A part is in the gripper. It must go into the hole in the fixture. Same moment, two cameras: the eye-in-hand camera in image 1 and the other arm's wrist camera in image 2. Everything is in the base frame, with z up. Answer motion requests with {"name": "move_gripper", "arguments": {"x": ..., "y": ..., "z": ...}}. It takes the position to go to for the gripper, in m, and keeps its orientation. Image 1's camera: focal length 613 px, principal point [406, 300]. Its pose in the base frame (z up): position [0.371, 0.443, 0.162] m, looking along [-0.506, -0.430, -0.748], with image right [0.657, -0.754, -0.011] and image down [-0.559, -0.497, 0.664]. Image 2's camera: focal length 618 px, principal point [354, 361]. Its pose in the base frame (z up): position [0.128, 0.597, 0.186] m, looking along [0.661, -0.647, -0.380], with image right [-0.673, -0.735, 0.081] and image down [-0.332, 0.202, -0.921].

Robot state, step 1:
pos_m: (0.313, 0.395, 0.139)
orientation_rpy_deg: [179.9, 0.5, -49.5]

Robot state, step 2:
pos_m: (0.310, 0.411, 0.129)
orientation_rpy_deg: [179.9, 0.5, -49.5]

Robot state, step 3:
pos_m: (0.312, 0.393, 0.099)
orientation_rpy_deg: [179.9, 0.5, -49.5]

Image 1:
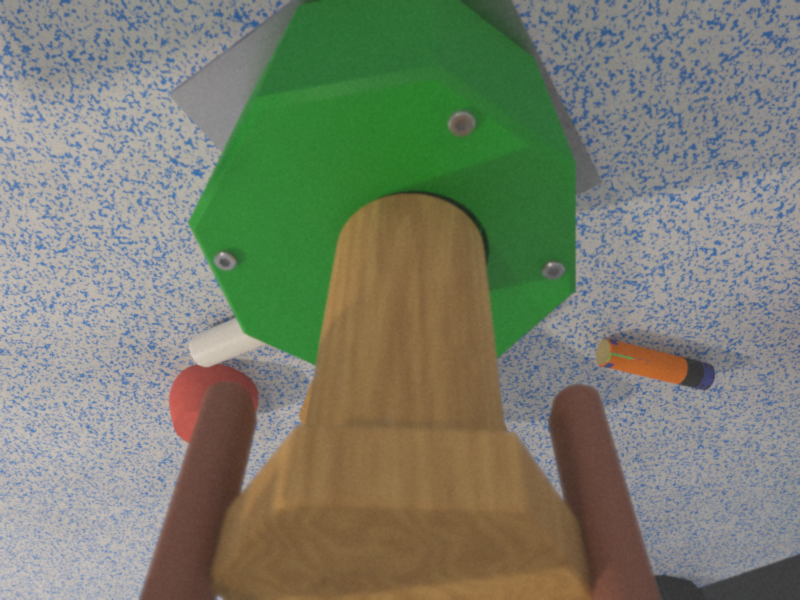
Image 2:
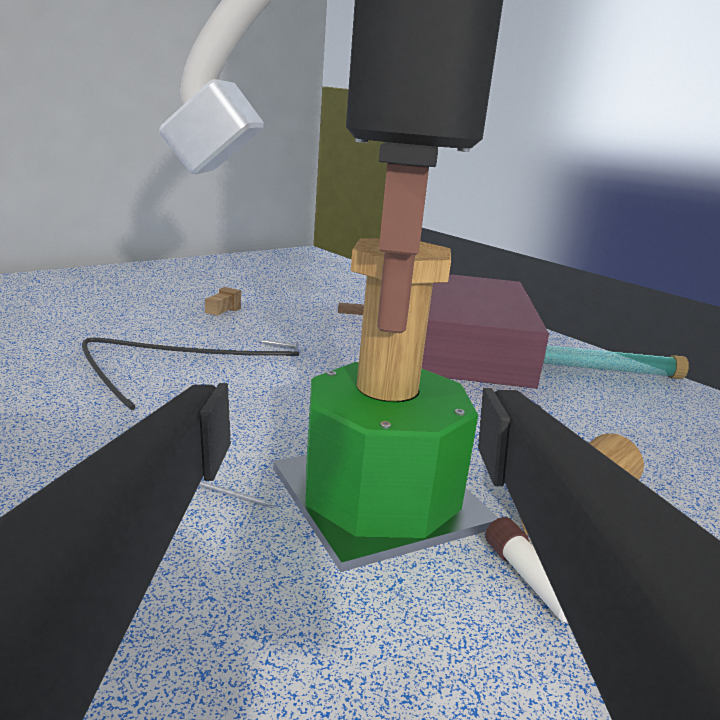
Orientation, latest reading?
[179.9, 0.5, -49.5]
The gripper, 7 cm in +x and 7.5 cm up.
{"name": "move_gripper", "arguments": {"x": 0.382, "y": 0.393, "z": 0.174}}
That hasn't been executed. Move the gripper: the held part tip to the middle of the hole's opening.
{"name": "move_gripper", "arguments": {"x": 0.312, "y": 0.392, "z": 0.098}}
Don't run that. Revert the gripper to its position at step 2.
{"name": "move_gripper", "arguments": {"x": 0.310, "y": 0.411, "z": 0.129}}
